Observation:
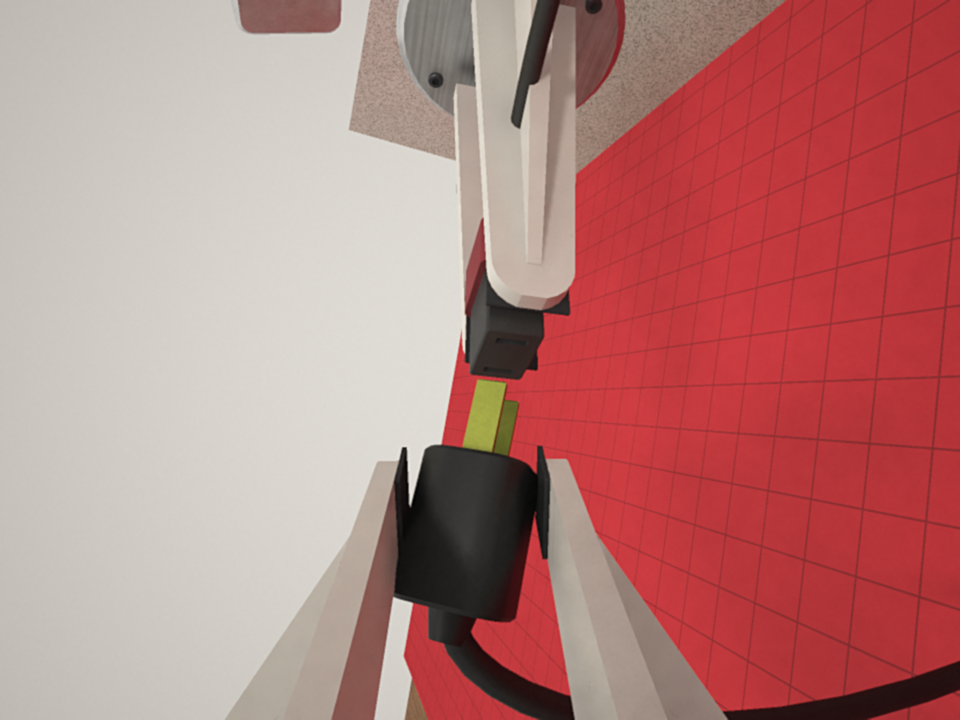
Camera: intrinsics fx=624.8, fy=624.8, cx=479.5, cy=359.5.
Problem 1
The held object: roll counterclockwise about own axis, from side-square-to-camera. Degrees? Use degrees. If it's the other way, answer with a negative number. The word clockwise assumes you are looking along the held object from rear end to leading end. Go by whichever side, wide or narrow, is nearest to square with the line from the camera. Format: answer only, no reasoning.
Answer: 17
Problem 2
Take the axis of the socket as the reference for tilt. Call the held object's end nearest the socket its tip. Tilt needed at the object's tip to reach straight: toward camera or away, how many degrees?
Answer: Away, 10°
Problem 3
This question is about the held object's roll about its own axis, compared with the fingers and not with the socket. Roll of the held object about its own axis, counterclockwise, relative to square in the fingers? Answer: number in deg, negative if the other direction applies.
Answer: 16
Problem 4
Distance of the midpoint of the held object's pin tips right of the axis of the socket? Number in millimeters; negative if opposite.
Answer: -1.1
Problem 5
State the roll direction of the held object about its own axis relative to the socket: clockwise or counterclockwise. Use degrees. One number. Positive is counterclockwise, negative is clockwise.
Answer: 25
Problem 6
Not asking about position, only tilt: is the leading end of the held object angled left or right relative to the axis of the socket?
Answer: right
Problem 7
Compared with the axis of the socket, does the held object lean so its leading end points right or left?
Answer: right
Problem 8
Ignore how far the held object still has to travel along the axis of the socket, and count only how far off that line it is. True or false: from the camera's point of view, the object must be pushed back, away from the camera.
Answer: False
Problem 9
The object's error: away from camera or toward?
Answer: Away from the camera.
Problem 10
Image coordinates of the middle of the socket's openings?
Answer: (504, 357)
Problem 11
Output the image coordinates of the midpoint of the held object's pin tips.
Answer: (499, 390)
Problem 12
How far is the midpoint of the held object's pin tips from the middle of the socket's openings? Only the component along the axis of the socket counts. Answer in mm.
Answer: 6.2 mm
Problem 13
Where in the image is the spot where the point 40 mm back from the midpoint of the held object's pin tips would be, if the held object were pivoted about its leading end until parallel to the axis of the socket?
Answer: (499, 580)
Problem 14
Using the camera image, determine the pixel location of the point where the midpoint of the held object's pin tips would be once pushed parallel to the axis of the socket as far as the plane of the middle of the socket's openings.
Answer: (499, 366)
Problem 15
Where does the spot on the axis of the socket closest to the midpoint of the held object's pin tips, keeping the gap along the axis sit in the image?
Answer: (505, 382)
